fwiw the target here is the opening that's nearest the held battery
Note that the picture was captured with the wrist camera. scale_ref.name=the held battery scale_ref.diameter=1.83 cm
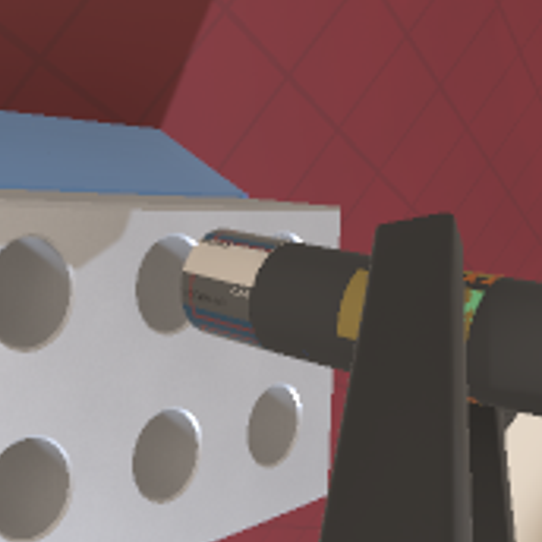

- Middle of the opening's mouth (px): (173, 284)
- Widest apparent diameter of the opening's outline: 96 px
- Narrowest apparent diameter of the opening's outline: 66 px
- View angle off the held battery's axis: 48.0 degrees
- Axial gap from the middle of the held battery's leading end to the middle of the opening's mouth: 20.9 mm
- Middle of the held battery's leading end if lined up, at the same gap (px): (256, 300)
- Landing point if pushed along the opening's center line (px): (133, 265)
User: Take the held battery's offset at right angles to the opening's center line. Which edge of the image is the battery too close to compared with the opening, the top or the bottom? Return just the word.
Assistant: top
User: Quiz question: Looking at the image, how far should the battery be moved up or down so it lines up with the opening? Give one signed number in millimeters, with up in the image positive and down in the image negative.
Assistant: -2.1 mm
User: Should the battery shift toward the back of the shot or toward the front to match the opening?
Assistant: Toward the back
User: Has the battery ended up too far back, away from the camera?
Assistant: No
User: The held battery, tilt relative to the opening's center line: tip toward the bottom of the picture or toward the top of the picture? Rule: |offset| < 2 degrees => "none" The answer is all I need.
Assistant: Up
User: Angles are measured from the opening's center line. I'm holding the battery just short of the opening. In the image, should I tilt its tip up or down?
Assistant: Down
